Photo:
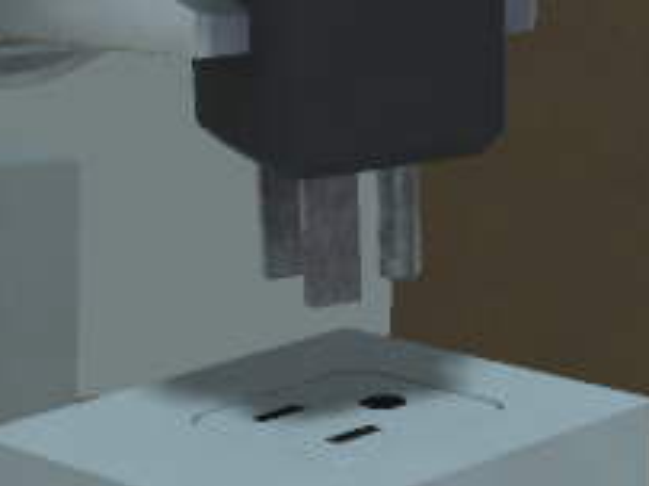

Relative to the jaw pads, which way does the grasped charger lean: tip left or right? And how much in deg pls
right, 2 degrees
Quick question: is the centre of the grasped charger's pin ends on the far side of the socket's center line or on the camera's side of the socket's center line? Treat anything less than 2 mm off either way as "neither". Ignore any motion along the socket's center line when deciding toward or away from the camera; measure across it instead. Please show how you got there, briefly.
Tip at [352, 282], socket at [347, 413]
Gap along the axis ≈ 15.6 mm
Pushed straight in, it lands at [356, 415]
Its miss has a component of 1.8 px towards the camera
Scale that way ≈ 2.51 px/mm
Offset = 1.8 / 2.51 = 0.7 mm
Answer: neither
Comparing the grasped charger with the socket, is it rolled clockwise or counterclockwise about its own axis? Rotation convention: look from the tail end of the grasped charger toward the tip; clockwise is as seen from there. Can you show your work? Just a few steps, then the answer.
Across its tip, its midline runs from [286, 293] to [418, 272]
Matched to the socket, that would run from [300, 299] to [403, 266]
So it's rolled about 21° clockwise
Answer: clockwise
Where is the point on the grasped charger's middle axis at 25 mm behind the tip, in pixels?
[345, 58]
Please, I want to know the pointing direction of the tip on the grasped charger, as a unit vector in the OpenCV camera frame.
[0.04, 0.88, 0.48]
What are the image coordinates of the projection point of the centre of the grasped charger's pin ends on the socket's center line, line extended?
[343, 281]
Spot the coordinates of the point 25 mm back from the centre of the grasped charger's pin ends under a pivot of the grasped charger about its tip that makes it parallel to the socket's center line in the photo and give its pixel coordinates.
[345, 56]
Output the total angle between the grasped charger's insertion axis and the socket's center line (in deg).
3 degrees
